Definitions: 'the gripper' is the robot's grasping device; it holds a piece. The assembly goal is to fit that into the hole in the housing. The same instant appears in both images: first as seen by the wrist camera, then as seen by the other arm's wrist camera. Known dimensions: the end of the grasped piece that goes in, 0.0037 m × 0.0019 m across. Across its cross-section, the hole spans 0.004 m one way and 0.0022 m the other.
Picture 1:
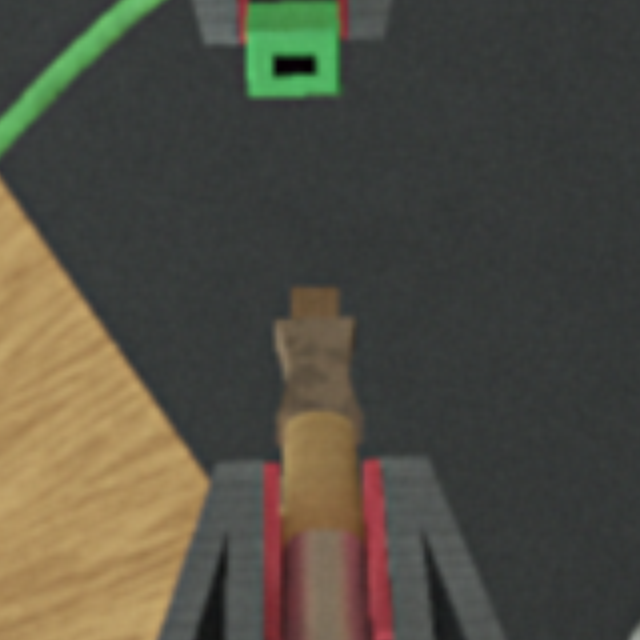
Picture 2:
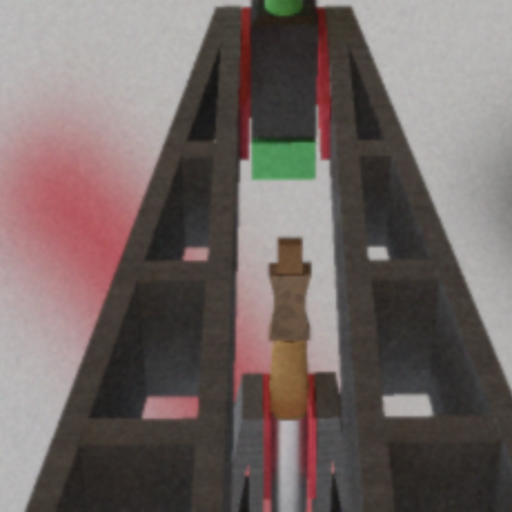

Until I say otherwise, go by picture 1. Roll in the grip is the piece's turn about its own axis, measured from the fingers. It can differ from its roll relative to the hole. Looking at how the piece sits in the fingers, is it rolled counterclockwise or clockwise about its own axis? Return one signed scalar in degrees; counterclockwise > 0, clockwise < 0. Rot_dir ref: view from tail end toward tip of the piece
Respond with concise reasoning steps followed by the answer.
Across its tip, its midline runs from (291, 297) to (337, 296)
Square in the fingers, that would run from (291, 297) to (337, 296)
So it's rolled about 0°
Final answer: 0
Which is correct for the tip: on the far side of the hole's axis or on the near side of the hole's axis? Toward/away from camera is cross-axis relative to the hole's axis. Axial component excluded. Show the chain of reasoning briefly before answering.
Picture 1: tip at (314, 297), hole at (294, 65)
Picture 2: tip at (290, 241), hole at (283, 165)
Let g be the gap along the axis, d the offset away from picture 1's camera, and s the offset to the right in picture 1
s ≈ 1.1 mm
In picture 1 it looks 18.7 mm out along the axis: 0.46 g + 0.89 d - 0.01 s = 18.7
In picture 2 it looks 10.5 mm out along the axis: 0.77 g - 0.64 d - 0.01 s = 10.5
Solving: g = 21.8 mm, d = 9.8 mm
Final answer: Far side
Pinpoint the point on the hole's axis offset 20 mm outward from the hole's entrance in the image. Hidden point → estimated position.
(297, 181)
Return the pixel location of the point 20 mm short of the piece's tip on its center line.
(320, 448)
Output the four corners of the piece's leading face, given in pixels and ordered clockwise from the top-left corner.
(291, 287), (337, 286), (337, 306), (292, 307)
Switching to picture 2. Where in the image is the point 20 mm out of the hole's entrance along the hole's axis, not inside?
(283, 284)
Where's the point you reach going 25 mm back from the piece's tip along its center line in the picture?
(289, 369)
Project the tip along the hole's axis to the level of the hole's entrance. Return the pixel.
(290, 117)
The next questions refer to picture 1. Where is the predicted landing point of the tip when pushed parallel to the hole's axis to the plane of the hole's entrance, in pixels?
(309, 163)
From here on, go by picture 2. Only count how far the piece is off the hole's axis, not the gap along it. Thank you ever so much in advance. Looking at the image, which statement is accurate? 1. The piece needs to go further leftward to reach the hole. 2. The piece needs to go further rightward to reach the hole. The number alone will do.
1
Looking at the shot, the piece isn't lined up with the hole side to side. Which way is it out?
Right
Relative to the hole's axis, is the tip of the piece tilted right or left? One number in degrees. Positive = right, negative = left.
0
